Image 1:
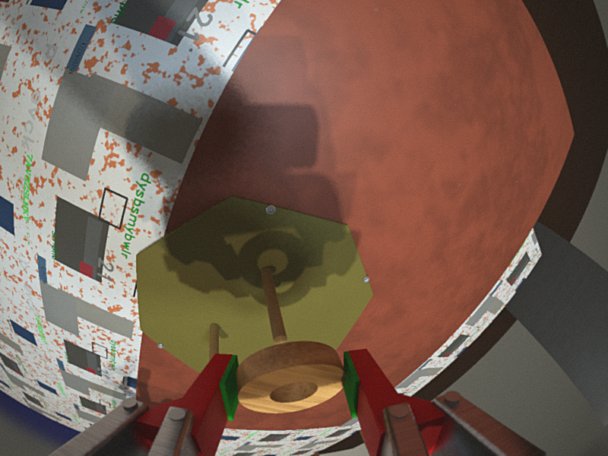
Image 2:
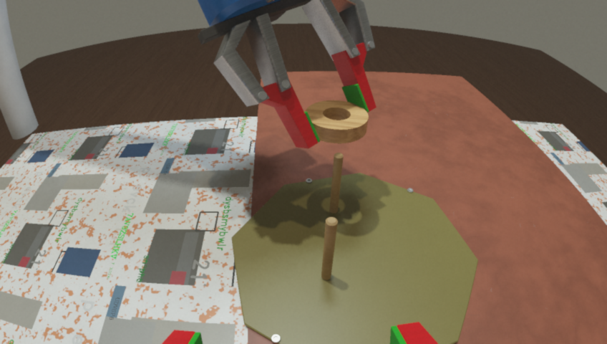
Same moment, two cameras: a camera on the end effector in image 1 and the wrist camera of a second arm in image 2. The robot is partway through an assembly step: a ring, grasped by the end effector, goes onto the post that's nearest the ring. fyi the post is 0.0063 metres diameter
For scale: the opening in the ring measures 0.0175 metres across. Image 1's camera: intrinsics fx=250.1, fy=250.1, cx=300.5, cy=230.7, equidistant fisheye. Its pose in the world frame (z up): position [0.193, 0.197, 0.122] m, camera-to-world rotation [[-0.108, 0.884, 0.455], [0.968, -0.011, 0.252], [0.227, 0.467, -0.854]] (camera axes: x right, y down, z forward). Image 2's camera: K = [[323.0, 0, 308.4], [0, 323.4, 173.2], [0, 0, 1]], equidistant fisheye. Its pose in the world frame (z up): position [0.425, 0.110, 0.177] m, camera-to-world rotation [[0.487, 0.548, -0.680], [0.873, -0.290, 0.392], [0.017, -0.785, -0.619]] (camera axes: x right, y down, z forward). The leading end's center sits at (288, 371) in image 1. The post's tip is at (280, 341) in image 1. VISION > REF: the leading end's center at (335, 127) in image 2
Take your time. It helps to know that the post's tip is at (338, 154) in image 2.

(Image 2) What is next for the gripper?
It's lined up and straight, so slide it straight on.
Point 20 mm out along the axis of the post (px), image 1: (289, 380)
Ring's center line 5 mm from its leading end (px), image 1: (291, 382)
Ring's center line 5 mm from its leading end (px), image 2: (336, 120)
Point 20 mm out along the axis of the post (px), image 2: (341, 128)
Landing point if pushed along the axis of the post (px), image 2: (334, 150)
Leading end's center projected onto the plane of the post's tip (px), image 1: (280, 335)
